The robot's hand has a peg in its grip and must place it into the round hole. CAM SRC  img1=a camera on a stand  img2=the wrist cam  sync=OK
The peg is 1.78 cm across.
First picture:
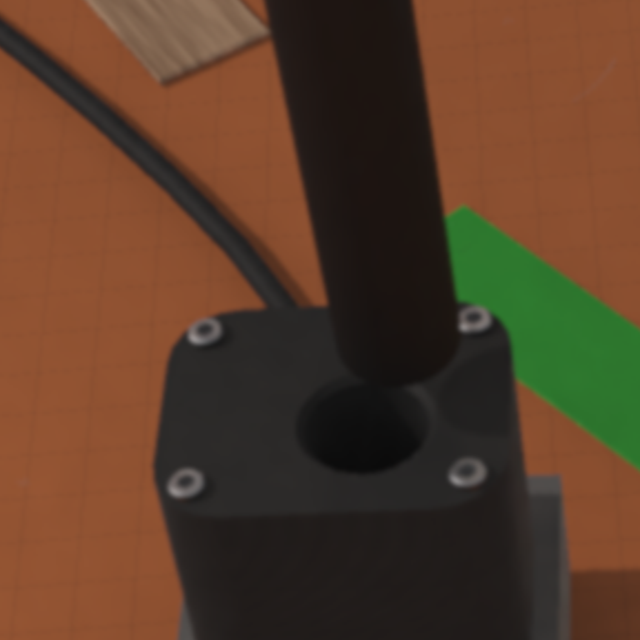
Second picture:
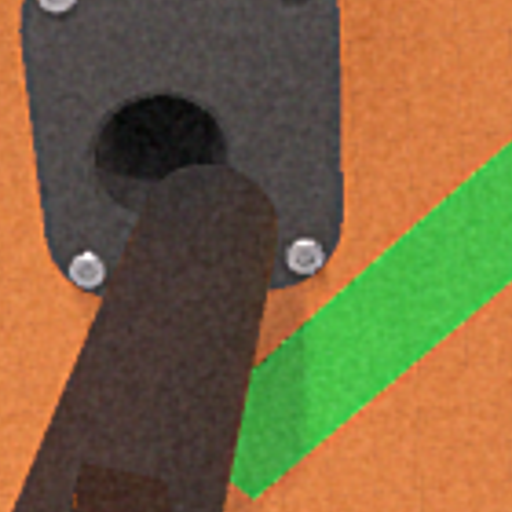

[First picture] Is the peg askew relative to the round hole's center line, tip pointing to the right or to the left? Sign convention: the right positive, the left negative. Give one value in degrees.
1
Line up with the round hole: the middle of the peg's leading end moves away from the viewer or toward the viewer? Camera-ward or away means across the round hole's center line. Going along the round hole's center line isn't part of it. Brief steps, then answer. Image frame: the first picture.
The first picture: tip at (398, 336), round hole at (366, 422)
The second picture: tip at (209, 228), round hole at (161, 161)
Let g be the gap along the axis, d the offset away from the first picture's camera, and s the offset to the right in the first picture
s ≈ 6.5 mm
In the first picture it looks 11.2 mm out along the axis: 0.69 g + 0.72 d - 0.01 s = 11.2
In the second picture it looks 6.3 mm across the axis (right is positive): 0.96 d + 0.26 s = 6.3
Solving: g = 11.3 mm, d = 4.8 mm
Final answer: Toward
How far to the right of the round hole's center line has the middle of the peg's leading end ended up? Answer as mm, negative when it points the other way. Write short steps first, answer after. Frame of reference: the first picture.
Tip at (398, 336), round hole at (366, 422)
Gap along the axis ≈ 11.2 mm
Pushed straight in, it lands at (407, 391)
Its miss has a component of 45.5 px to the right
Scale that way ≈ 7.04 px/mm
Offset = 45.5 / 7.04 = 6.5 mm
Final answer: 6.5
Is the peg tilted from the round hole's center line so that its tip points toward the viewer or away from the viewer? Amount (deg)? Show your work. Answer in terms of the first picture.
If it were straight, the peg would be seen about 45° from end-on
It's seen about 37° from end-on
Its back end leans 45 - 37 = 8° toward the viewer, so its tip points away from the viewer
Final answer: 8° away
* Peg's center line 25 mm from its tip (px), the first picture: (378, 224)
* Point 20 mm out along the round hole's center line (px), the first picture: (349, 322)
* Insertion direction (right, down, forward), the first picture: [0.10, 0.67, 0.74]
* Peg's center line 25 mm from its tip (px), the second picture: (181, 317)
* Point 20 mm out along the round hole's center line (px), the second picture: (160, 217)
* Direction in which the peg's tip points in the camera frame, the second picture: [0.12, -0.63, 0.77]
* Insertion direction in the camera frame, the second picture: [-0.03, -0.62, 0.78]
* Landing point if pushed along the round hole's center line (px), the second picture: (207, 196)
